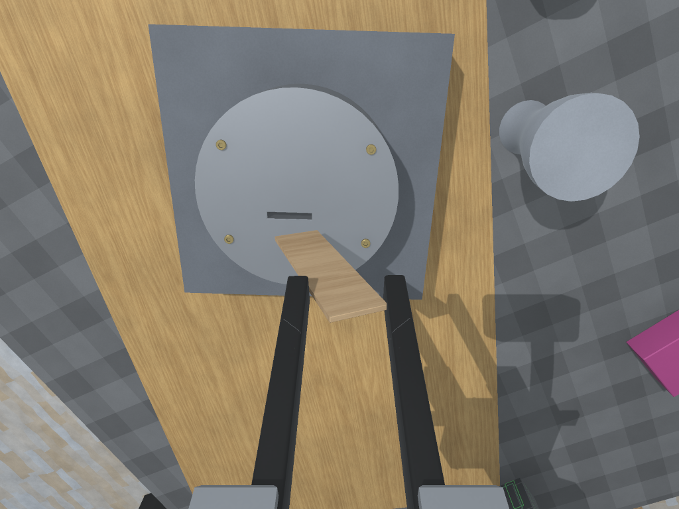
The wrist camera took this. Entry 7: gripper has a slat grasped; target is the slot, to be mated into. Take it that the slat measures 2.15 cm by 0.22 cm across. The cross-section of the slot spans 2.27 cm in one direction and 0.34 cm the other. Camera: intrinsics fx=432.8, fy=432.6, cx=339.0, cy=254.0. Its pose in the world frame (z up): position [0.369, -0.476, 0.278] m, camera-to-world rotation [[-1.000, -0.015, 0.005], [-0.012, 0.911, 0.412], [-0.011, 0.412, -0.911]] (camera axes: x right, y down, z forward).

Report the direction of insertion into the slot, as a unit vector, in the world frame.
[0.00, 0.00, -1.00]
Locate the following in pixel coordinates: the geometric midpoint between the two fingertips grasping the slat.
x=346, y=286
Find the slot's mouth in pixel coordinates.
x=289, y=215
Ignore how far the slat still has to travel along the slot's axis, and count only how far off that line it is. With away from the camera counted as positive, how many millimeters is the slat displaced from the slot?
4 mm
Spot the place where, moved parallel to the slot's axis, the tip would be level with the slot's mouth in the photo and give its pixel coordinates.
x=298, y=226
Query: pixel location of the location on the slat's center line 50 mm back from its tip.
x=331, y=279
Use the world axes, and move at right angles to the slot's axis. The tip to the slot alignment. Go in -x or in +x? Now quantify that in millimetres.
+x, 5 mm
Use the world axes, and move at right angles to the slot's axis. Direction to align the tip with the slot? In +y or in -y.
-y
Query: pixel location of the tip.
x=296, y=235
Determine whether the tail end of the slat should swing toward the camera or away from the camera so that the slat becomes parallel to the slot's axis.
away
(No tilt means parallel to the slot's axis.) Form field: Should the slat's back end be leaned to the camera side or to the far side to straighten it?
The back end should be leaned 7° to the far side.
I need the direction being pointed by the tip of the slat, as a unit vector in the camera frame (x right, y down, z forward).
[-0.36, -0.38, 0.85]
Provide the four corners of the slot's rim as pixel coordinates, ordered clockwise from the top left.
x=267, y=212, x=311, y=213, x=311, y=219, x=267, y=218
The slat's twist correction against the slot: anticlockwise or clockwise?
The twist correction is clockwise.
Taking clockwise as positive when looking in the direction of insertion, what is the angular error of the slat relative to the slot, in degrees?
-2°
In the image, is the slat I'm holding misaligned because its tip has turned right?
No
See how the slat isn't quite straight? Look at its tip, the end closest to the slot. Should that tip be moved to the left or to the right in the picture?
Right
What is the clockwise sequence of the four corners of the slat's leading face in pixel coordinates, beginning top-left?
x=274, y=236, x=317, y=229, x=317, y=234, x=275, y=240
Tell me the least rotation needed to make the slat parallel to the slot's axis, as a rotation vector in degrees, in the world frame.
[0, 22, 0]
